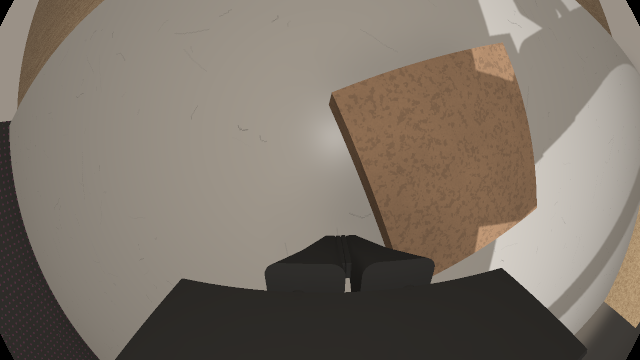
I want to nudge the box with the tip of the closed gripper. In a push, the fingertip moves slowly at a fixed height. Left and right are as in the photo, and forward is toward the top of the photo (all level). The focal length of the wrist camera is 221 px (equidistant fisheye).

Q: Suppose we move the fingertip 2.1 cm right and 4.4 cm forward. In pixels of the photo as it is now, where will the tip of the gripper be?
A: (384, 159)

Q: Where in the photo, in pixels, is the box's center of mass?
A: (451, 157)

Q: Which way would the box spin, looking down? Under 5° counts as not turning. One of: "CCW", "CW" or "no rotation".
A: CW
